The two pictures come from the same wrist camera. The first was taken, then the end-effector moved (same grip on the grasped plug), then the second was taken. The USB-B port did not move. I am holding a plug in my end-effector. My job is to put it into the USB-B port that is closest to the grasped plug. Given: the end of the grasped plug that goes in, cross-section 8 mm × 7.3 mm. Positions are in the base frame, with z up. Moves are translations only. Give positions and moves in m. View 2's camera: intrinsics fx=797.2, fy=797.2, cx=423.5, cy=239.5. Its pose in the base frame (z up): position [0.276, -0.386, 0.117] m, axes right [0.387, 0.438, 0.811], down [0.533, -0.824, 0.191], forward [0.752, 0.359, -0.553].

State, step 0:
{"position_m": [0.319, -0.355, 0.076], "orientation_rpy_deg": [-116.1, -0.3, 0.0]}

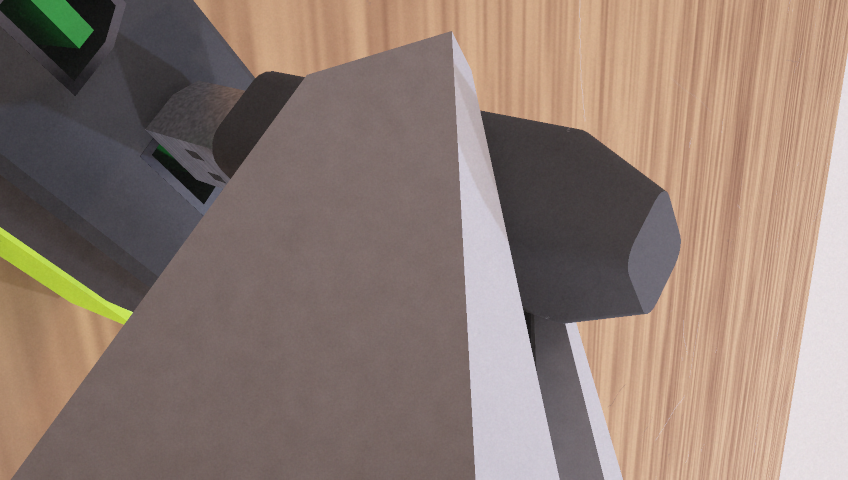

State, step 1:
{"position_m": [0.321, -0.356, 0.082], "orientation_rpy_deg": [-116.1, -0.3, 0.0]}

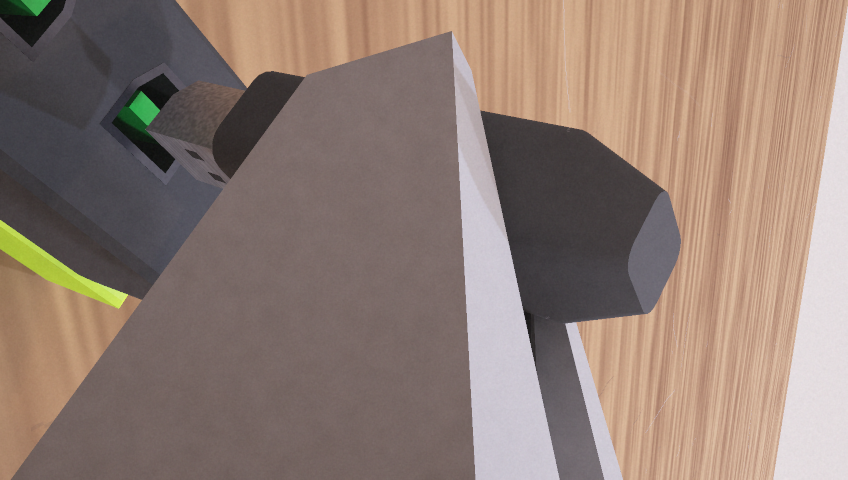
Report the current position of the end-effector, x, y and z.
[0.321, -0.356, 0.082]
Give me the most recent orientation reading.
[-116.1, -0.3, 0.0]
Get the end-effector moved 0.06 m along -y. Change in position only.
[0.000, -0.060, 0.000]
